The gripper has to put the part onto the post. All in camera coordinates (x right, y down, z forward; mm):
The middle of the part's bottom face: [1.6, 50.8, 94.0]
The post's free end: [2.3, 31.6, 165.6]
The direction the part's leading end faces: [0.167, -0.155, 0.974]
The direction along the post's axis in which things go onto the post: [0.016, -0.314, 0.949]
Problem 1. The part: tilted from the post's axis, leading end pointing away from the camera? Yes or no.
yes
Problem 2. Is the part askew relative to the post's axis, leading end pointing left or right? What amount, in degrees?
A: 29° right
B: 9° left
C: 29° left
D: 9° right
D
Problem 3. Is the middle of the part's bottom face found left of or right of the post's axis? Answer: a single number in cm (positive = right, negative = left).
+0.05
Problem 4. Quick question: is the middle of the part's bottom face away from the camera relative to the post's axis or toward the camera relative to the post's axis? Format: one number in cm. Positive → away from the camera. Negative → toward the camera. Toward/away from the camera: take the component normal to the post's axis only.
-0.43
